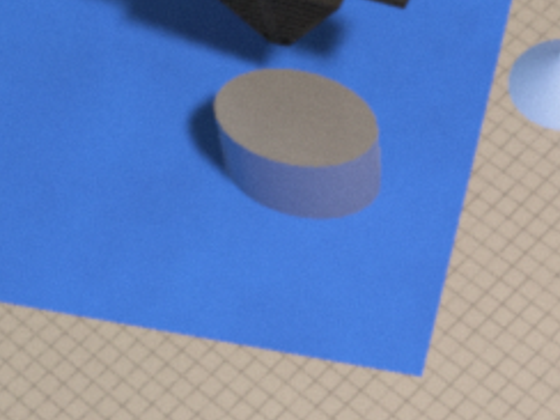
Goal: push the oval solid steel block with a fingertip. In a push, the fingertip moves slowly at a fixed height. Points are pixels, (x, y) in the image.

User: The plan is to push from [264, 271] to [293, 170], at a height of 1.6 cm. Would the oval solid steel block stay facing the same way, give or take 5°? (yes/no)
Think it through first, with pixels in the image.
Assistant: In the image, it goes mostly up.
The center of mass is at [298, 144]. Projected to the push's height, it's at [299, 150].
The push's line passes through the center of mass.
Pushing up, through the center of mass, slides it with almost no turn.
Answer: yes
